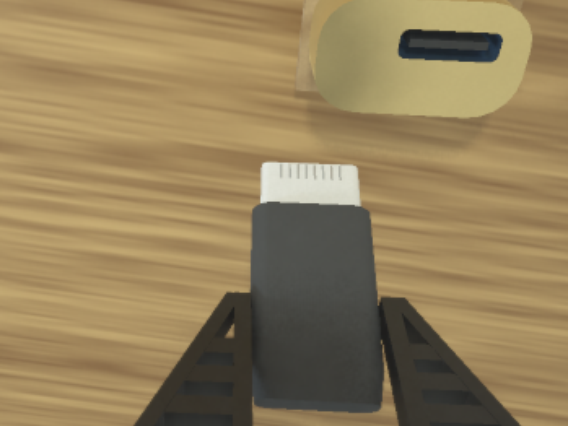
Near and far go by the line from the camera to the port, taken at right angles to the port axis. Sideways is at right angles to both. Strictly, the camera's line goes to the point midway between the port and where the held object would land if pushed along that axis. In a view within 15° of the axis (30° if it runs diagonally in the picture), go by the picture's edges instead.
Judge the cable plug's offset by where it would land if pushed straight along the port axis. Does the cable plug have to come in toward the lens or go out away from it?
in
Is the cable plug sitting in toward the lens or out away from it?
out
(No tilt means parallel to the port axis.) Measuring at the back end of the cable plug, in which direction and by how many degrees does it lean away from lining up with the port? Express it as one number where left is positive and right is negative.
+12°
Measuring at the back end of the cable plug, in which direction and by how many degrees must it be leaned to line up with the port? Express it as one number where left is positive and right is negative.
-12°
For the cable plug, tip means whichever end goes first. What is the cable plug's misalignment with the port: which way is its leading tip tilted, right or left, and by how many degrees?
Right, 12 degrees
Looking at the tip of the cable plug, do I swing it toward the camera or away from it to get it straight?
Away
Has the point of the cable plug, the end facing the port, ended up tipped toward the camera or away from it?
Toward the camera
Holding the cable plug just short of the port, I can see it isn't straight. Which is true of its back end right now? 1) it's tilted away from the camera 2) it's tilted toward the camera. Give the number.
1
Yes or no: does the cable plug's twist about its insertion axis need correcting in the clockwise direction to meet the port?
Yes
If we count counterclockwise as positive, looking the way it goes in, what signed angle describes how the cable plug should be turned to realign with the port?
-2°
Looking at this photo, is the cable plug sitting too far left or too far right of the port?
It's sitting too far left.
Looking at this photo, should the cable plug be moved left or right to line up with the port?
It should be moved right.
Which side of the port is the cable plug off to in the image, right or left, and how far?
Left, 36.6 mm
